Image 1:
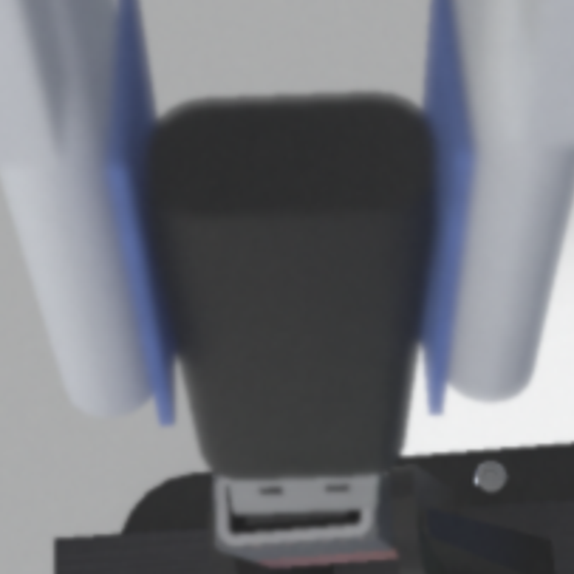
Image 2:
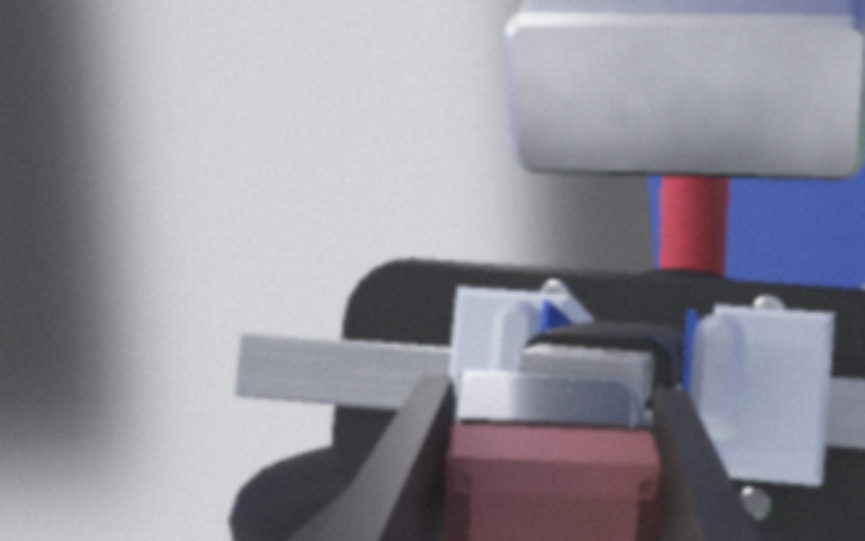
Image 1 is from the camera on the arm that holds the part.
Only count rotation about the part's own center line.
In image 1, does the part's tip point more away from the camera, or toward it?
Away
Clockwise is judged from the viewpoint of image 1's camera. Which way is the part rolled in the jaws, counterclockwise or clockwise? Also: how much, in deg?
0°
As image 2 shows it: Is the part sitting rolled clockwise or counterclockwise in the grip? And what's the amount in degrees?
0°
